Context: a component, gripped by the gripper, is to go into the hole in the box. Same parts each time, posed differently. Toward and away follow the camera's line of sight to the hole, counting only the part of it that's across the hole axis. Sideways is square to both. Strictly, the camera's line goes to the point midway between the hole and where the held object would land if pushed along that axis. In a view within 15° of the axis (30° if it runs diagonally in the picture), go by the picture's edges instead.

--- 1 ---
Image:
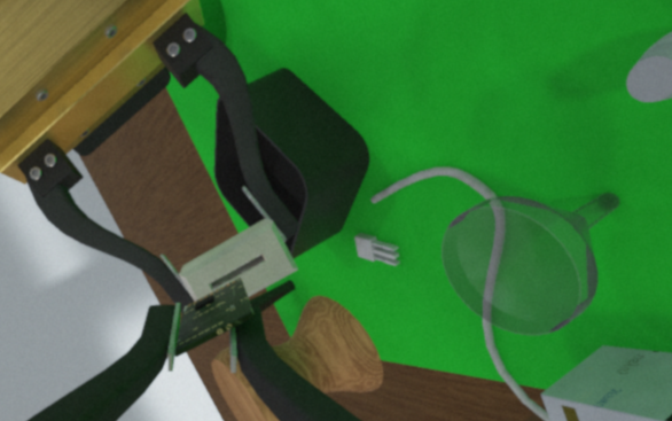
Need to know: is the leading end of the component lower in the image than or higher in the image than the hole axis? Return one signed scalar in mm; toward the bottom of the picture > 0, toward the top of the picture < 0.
4.4
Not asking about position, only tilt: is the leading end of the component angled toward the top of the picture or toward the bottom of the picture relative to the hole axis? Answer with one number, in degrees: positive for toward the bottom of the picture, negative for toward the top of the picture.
0
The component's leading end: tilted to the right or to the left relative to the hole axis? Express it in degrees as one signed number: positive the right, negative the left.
0
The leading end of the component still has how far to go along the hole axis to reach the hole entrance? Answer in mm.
Can't tell exactly when looking along the axis: probably 15 to 33 mm. A look from the side would settle it.

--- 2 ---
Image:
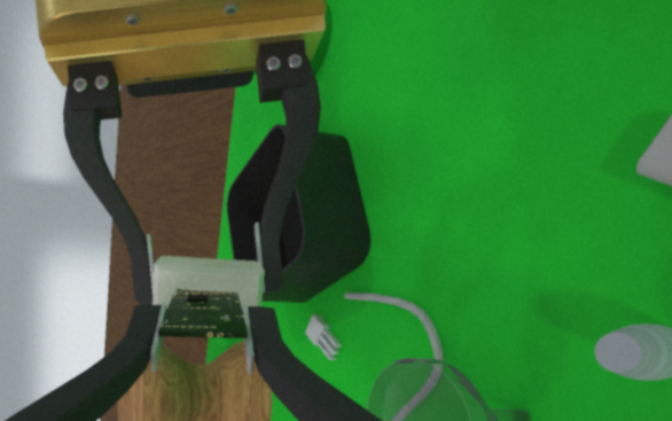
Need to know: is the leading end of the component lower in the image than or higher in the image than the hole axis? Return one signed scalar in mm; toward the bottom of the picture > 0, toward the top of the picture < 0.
-2.6
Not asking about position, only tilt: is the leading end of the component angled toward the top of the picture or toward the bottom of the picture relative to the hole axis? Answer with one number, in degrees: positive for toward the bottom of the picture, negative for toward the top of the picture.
0
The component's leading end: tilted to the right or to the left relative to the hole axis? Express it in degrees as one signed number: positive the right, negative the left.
0
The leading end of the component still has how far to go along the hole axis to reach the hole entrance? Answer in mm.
Can't tell exactly when looking along the axis: probably 8 to 26 mm. A look from the side would settle it.

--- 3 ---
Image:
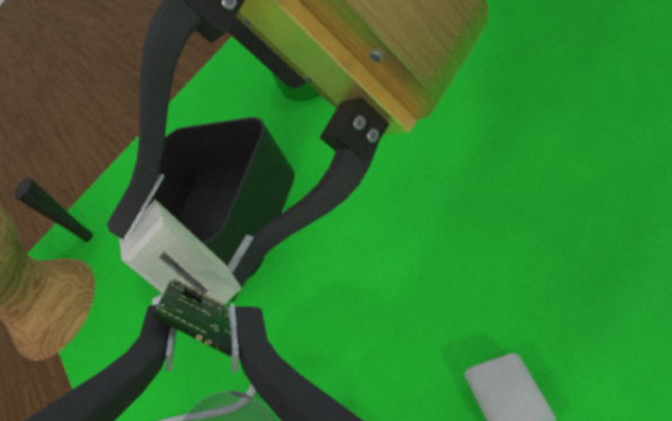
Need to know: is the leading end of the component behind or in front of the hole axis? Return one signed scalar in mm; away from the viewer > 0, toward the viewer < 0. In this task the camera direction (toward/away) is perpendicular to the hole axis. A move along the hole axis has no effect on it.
4.2
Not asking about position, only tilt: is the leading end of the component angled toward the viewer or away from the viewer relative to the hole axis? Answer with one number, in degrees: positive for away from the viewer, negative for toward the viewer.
16
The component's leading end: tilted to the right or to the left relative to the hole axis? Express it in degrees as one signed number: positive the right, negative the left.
6
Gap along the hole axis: 9.2 mm

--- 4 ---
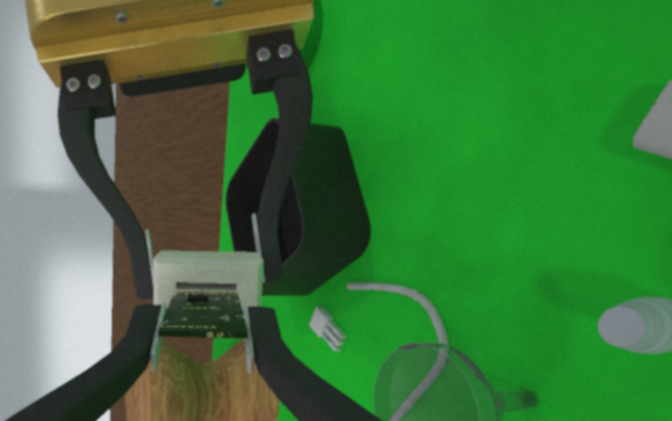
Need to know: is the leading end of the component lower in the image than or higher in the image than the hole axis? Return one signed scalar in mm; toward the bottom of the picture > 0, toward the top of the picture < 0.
0.0
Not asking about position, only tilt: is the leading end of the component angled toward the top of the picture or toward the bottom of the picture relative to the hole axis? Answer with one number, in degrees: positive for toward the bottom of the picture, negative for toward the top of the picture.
0
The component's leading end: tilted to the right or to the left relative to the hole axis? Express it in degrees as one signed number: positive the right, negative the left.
0
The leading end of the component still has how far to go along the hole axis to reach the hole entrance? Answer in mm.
Can't tell exactly when looking along the axis: probably 10 to 28 mm. A look from the side would settle it.

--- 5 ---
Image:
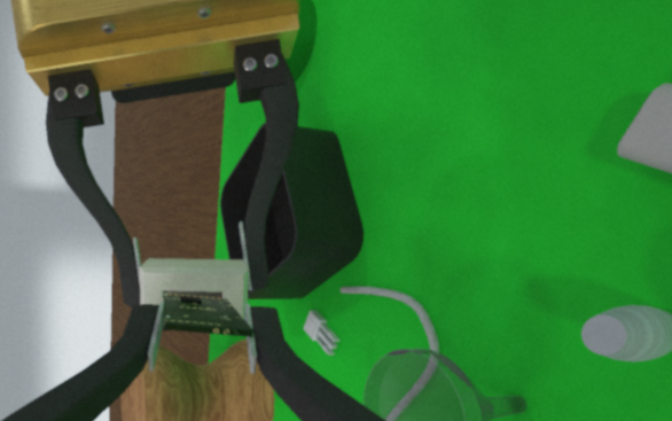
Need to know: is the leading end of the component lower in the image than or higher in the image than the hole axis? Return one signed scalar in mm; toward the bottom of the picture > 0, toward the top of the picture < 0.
-1.9
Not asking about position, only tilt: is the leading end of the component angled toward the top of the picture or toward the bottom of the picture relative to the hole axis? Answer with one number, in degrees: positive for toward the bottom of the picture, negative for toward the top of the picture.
3
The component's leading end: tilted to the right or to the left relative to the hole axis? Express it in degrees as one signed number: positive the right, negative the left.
-6
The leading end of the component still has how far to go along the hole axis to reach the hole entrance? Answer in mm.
Can't tell exactly when looking along the axis: probably 11 to 29 mm. A look from the side would settle it.

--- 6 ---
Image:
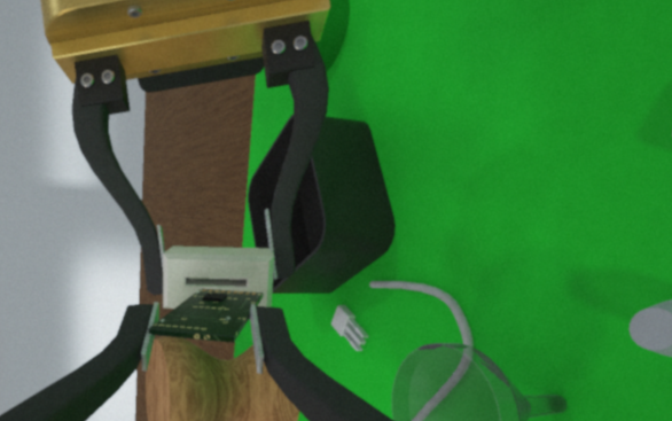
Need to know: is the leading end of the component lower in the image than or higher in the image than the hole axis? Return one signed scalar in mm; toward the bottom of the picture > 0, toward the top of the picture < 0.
1.0
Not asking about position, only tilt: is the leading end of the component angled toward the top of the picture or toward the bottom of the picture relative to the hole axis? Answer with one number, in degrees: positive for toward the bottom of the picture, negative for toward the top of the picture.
-1
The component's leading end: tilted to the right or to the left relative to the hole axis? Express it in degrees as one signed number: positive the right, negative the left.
10
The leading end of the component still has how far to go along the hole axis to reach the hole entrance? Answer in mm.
Can't tell exactly when looking along the axis: probably 10 to 28 mm. A look from the side would settle it.

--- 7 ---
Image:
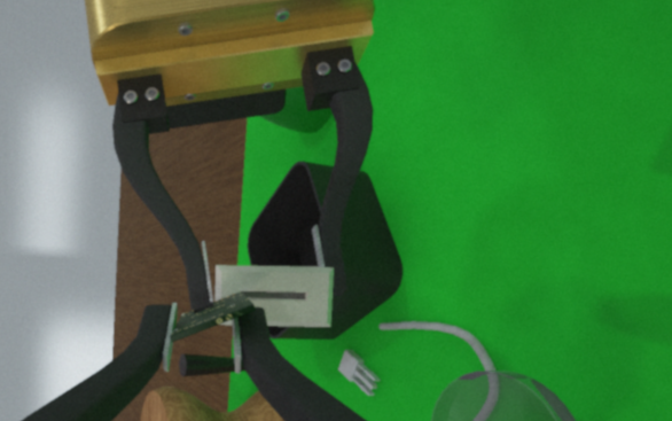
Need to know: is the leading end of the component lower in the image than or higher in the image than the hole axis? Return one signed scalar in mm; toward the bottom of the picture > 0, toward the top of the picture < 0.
3.0
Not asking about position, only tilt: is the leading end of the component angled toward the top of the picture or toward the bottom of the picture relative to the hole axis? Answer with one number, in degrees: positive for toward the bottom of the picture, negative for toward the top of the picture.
0
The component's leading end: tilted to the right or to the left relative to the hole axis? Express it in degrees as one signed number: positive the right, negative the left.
0
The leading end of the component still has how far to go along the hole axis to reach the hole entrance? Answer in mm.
Can't tell exactly when looking along the axis: probably 0 to 16 mm. A look from the side would settle it.

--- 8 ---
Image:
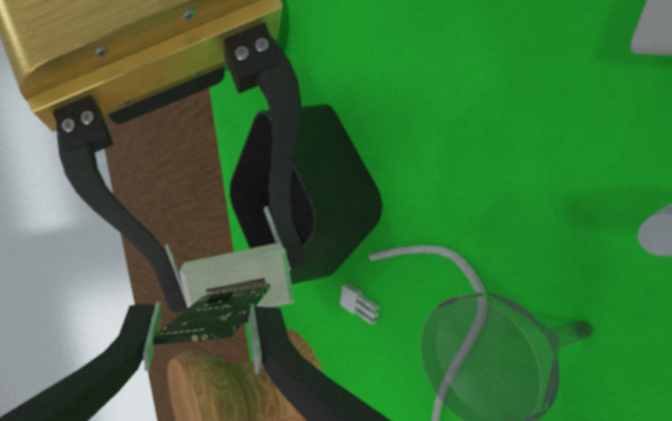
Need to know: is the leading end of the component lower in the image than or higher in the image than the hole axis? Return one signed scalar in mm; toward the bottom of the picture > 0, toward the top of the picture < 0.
-2.2
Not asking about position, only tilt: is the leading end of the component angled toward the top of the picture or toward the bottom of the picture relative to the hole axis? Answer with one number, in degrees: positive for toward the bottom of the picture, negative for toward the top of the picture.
-4
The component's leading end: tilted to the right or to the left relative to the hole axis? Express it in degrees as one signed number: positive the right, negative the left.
17
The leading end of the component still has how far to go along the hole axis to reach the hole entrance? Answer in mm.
Can't tell exactly when looking along the axis: probably 15 to 33 mm. A look from the side would settle it.
